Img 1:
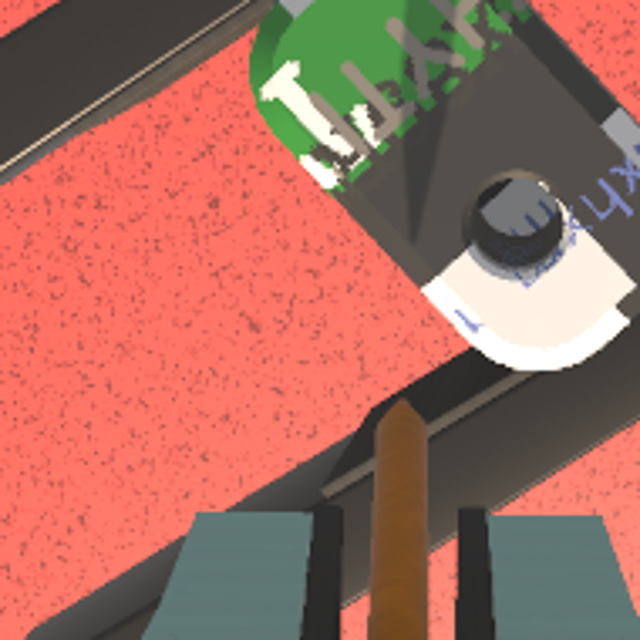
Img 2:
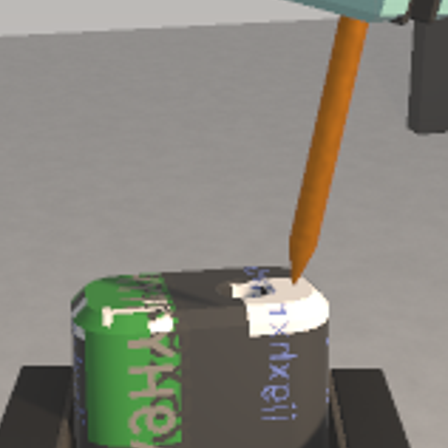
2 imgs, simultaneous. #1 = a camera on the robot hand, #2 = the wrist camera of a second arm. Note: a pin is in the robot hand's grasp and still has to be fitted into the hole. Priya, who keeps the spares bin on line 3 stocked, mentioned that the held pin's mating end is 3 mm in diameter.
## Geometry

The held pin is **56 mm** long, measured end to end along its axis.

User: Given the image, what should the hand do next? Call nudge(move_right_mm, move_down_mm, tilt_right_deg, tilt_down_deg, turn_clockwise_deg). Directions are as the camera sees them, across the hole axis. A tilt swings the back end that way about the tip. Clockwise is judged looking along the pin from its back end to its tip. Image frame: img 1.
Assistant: nudge(6.9, -10.2, -3, -12, 0)
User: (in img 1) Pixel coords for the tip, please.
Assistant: [402, 401]
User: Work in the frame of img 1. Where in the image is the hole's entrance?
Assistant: [516, 225]
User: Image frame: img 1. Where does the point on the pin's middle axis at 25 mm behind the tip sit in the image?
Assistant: [398, 608]
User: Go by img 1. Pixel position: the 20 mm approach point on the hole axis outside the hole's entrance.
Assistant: [514, 270]
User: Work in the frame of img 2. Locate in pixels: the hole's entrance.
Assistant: [244, 288]
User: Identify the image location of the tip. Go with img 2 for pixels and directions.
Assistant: [293, 283]
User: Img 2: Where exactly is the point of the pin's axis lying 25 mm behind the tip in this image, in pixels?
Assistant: [345, 55]
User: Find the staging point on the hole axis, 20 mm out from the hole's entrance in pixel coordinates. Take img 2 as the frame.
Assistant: [242, 120]
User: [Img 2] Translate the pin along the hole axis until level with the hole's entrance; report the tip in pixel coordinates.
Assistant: [293, 322]
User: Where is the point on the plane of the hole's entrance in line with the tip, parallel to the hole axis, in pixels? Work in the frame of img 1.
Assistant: [406, 387]
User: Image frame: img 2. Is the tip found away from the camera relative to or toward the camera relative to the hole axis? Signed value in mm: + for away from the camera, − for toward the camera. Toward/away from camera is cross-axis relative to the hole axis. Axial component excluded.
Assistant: -11.1
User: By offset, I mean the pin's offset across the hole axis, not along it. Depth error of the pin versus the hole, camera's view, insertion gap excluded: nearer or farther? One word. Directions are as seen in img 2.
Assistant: nearer
